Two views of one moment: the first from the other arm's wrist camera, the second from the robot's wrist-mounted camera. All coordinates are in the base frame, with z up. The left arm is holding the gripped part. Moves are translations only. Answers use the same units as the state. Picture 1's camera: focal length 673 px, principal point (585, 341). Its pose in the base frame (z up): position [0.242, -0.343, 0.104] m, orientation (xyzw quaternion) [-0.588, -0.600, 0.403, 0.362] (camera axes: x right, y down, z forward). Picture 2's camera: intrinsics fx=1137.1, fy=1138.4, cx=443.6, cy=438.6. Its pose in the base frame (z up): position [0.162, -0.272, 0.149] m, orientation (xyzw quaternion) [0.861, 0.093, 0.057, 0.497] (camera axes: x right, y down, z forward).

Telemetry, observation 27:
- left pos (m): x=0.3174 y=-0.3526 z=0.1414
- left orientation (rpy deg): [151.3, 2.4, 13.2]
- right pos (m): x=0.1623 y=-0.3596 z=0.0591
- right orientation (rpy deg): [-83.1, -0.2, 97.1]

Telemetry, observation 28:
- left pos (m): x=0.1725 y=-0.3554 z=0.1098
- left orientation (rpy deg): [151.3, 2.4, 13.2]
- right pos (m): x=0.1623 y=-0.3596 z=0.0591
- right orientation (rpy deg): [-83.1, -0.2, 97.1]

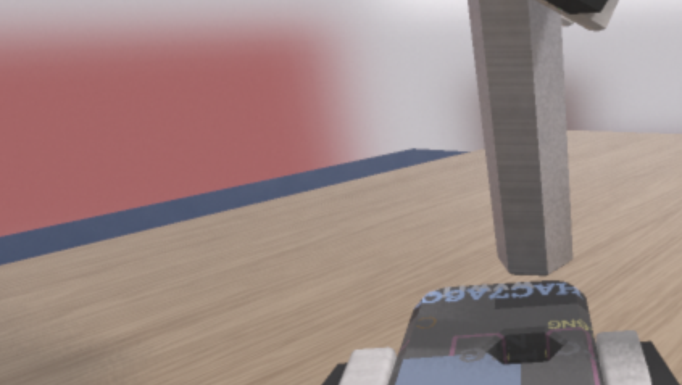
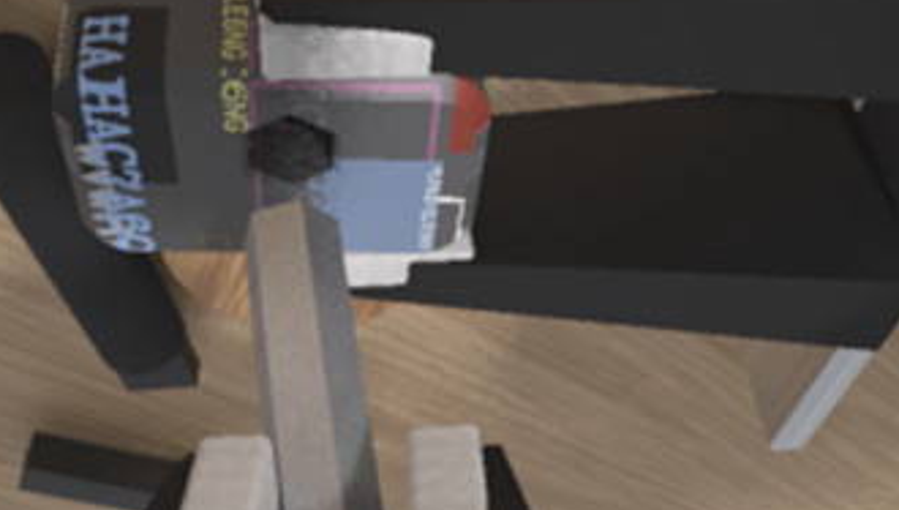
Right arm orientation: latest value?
[-83.1, -0.2, 97.1]
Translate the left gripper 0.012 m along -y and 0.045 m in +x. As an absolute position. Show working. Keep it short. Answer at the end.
Now at x=0.1725 y=-0.3554 z=0.1098
Move by x=0.0450 y=-0.0120 z=0.0000
x: 0.1725 + 0.0450 = 0.2175
y: -0.3554 - 0.0120 = -0.3674
z: 0.1098 + 0.0000 = 0.1098
So: x=0.2175 y=-0.3674 z=0.1098
